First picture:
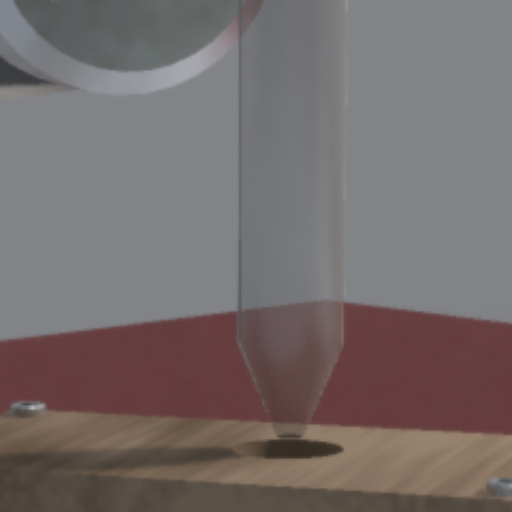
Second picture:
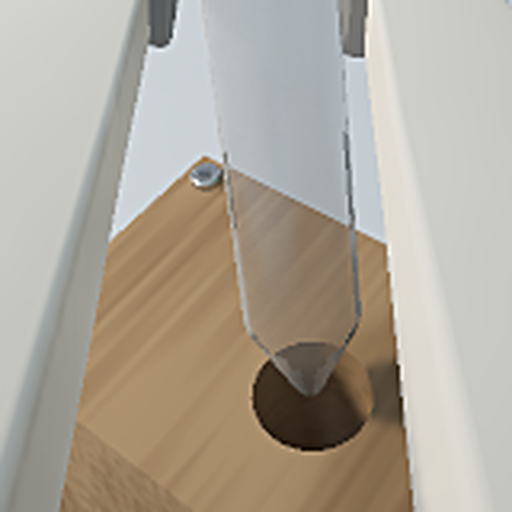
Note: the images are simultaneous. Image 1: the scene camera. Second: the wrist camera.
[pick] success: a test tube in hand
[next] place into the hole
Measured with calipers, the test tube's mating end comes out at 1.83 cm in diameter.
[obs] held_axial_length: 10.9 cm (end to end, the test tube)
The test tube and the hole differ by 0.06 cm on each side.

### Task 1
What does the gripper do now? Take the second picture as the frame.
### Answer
It's lined up and straight, so slide it straight in.
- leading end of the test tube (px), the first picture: (290, 436)
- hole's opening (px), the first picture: (288, 449)
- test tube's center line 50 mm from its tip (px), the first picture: (292, 147)
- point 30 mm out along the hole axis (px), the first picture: (288, 277)
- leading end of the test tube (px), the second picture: (309, 382)
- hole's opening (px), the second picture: (312, 393)
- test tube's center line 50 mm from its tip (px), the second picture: (284, 138)
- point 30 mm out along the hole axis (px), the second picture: (298, 256)
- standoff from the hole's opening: 2 mm
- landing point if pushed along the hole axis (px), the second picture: (310, 392)
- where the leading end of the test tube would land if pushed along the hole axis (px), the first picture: (290, 449)
